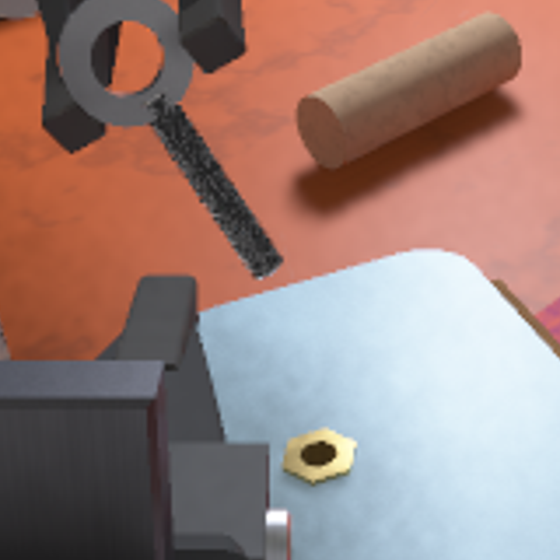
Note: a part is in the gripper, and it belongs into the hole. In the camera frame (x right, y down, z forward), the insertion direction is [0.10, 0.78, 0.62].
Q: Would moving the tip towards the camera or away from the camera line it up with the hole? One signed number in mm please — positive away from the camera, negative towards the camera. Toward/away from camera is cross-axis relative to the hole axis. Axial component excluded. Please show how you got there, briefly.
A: Tip at (268, 269), hole at (318, 453)
Gap along the axis ≈ 36.2 mm
Pushed straight in, it lands at (291, 439)
Its miss has a component of 18.0 px away from the camera
Scale that way ≈ 3.75 px/mm
Offset = 18.0 / 3.75 = 4.8 mm
Final answer: -4.8
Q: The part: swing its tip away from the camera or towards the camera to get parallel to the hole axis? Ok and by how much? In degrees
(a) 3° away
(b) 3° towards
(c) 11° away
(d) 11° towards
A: c
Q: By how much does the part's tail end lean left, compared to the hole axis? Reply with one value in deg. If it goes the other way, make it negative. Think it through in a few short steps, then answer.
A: Tip at (268, 269)
30 mm back along its center line: (163, 113)
If it were straight, that would be at (245, 97)
The difference has a component of 85.2 px left
At about 6.76 px/mm, that's 85.2 / 6.76 = 12.6 mm
Its tail end leans asin(12.6 / 30) = 25° that way, so its tip points right
Final answer: 25
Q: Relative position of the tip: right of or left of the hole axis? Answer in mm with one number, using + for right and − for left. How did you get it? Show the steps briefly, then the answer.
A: Tip at (268, 269), hole at (318, 453)
Gap along the axis ≈ 36.2 mm
Pushed straight in, it lands at (291, 439)
Its miss has a component of 25.0 px left
Scale that way ≈ 5.68 px/mm
Offset = 25.0 / 5.68 = 4.4 mm
Final answer: -4.4
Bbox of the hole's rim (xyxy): [300, 441, 337, 466]
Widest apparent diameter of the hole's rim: 37 px
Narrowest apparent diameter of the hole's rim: 25 px
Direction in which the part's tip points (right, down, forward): [0.52, 0.75, 0.42]
